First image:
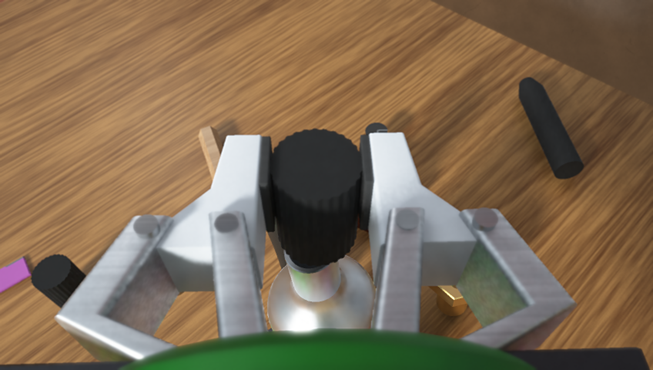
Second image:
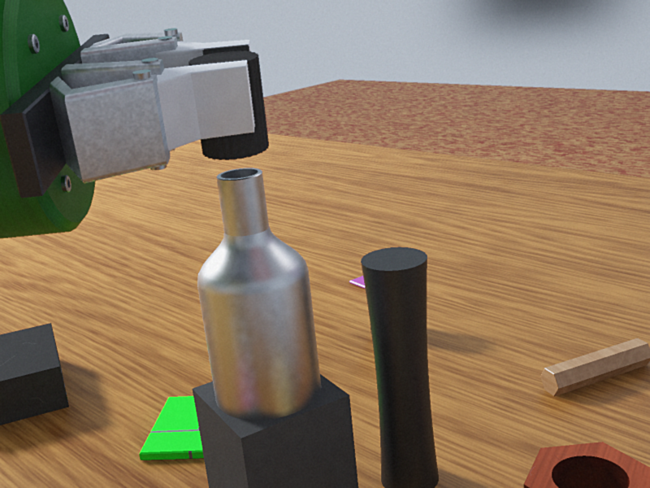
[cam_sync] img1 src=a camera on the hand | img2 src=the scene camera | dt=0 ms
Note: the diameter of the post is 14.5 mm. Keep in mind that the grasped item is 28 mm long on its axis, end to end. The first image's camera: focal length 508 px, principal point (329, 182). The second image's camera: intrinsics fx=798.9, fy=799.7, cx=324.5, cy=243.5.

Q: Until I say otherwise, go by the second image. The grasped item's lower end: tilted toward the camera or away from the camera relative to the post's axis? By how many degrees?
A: 5° away
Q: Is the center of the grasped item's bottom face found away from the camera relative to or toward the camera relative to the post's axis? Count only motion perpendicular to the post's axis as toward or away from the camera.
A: toward
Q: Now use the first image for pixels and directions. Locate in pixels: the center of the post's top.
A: (309, 249)
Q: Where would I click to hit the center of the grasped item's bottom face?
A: (317, 231)
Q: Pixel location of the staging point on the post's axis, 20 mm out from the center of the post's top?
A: (300, 207)
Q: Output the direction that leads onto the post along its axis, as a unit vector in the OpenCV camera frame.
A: [0.09, 0.60, 0.79]
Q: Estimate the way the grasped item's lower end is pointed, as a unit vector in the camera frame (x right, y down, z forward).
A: [-0.01, 0.62, 0.79]
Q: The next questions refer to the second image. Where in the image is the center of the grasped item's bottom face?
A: (235, 149)
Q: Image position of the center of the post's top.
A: (239, 173)
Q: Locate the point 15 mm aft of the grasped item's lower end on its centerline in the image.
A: (229, 101)
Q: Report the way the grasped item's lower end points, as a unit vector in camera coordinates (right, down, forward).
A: [0.08, 0.91, 0.41]
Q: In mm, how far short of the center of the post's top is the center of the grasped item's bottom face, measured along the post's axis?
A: 8.4 mm
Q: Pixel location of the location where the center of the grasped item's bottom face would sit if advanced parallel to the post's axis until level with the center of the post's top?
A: (239, 175)
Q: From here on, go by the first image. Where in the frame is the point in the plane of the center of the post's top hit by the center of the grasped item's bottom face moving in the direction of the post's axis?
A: (320, 247)
